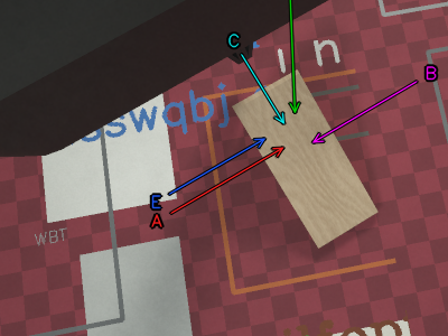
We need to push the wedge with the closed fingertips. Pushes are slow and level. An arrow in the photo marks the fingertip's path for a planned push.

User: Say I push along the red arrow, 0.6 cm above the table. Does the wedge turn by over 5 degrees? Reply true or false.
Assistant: true
